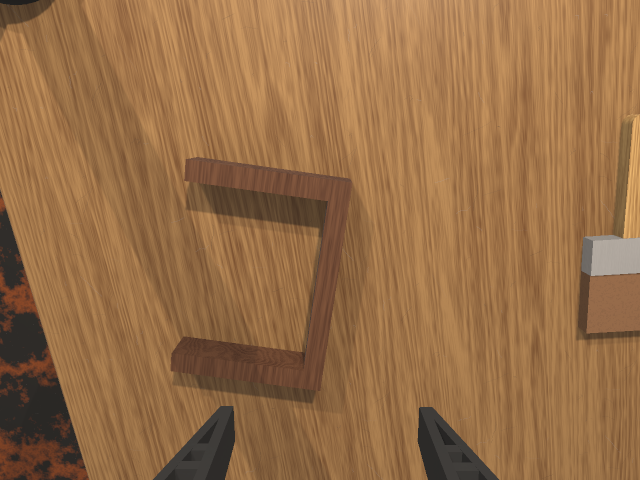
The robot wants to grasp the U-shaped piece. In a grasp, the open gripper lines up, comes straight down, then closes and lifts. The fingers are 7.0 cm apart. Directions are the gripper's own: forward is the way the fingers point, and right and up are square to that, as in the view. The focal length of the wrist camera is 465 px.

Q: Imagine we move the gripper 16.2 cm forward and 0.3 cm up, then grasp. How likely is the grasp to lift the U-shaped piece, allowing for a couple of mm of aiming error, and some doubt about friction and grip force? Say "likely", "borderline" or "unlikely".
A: likely

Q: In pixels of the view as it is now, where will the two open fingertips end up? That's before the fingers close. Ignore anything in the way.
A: (277, 282) and (374, 282)

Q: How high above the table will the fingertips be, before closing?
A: 1.7 cm

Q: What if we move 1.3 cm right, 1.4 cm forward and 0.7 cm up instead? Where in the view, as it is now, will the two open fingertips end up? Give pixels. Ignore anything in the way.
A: (272, 386) and (445, 386)
